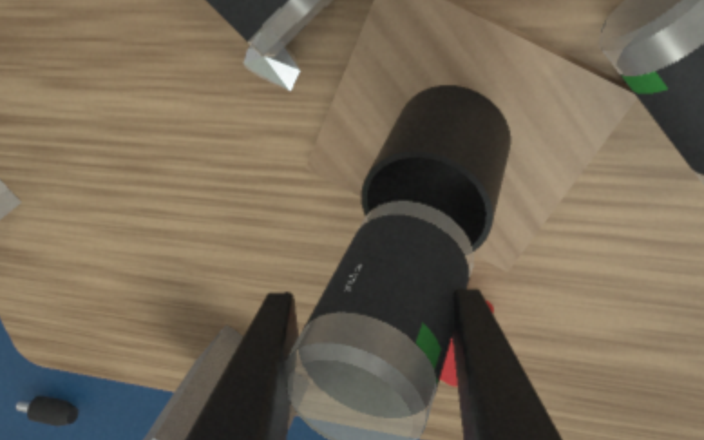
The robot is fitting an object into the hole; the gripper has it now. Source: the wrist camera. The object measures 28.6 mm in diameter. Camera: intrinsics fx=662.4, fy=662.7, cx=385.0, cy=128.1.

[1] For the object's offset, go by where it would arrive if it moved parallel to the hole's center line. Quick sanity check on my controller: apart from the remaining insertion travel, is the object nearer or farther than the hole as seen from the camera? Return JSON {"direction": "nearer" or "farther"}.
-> {"direction": "farther"}
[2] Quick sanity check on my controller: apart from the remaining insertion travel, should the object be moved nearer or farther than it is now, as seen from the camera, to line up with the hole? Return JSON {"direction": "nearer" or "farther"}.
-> {"direction": "nearer"}
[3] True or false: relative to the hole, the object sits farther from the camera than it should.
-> True
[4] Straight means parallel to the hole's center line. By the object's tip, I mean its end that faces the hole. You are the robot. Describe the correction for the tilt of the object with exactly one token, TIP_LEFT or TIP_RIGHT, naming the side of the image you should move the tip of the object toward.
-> TIP_LEFT
